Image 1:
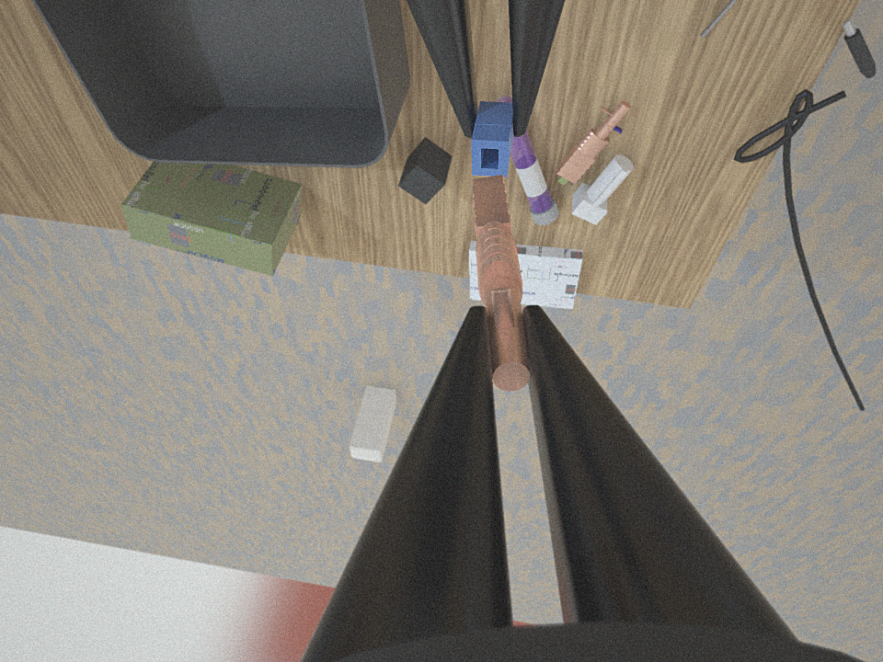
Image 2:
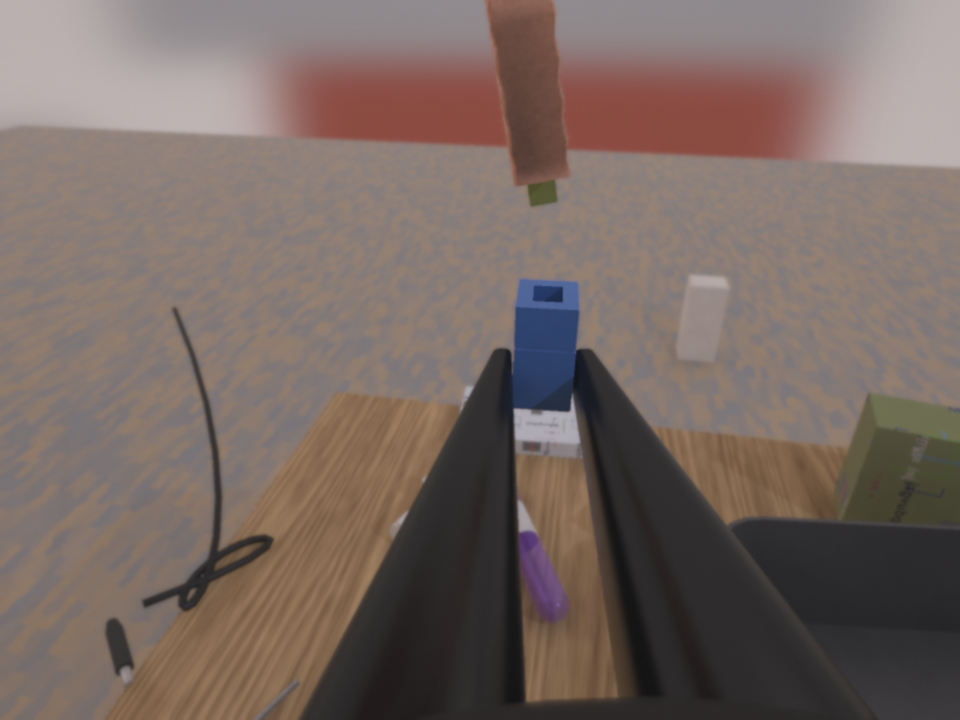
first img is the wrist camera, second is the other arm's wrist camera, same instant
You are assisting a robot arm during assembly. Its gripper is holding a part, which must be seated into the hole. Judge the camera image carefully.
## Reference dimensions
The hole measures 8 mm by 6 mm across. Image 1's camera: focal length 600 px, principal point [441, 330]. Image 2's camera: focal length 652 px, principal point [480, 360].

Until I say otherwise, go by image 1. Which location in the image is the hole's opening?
[489, 158]
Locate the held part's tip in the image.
[489, 195]
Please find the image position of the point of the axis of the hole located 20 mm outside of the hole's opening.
[482, 196]
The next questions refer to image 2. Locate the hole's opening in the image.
[548, 293]
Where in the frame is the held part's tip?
[542, 196]
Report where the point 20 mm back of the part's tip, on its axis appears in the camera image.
[528, 88]
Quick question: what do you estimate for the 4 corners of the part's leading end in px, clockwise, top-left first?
[526, 189], [553, 184], [557, 202], [530, 207]
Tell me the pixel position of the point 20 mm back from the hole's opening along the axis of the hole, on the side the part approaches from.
[554, 195]
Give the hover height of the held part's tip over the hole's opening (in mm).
20.0
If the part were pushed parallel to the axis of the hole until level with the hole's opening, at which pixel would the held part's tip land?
[536, 294]
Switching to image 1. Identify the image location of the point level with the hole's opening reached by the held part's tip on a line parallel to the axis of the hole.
[496, 157]
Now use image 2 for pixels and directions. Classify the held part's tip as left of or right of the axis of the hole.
Left
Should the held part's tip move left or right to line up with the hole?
Right
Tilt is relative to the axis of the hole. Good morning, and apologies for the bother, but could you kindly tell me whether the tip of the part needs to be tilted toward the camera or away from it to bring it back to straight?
Toward
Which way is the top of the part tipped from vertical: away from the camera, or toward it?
toward
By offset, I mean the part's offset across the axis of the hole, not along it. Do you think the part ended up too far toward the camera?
Yes
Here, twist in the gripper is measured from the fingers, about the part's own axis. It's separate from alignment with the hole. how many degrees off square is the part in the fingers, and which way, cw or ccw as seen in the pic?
8° ccw
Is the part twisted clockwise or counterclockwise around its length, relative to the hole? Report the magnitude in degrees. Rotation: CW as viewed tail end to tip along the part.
8 degrees counterclockwise
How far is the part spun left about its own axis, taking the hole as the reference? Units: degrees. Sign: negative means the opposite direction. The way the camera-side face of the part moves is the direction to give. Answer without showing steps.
-8
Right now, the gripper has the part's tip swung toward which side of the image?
Right
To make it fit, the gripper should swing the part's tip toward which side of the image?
Left
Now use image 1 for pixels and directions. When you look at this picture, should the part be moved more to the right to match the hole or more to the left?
left
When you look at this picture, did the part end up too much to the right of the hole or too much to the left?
right
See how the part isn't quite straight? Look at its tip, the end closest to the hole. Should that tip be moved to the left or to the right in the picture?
Right
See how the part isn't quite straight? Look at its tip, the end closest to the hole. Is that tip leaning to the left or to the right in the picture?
Left
